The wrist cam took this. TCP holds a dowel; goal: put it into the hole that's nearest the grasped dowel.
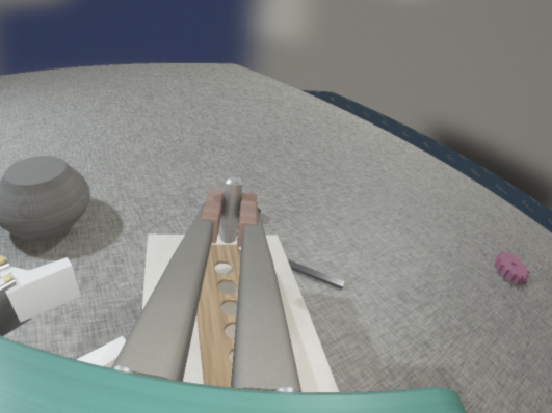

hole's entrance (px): [224, 267]
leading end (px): [227, 240]
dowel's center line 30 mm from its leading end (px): [233, 189]
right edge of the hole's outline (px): [233, 268]
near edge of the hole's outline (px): [223, 273]
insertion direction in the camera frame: [-0.10, 0.86, 0.50]
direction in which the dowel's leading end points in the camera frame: [-0.09, 0.91, 0.40]
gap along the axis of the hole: 19.6 mm
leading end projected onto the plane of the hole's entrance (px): [224, 266]
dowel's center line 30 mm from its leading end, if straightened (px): [234, 192]
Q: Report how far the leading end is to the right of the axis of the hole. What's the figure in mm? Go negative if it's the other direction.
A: 0.0
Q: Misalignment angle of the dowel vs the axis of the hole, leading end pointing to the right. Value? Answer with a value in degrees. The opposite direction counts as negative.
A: 1
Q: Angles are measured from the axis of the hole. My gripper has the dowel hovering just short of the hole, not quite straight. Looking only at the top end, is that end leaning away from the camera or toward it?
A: Away from the camera.
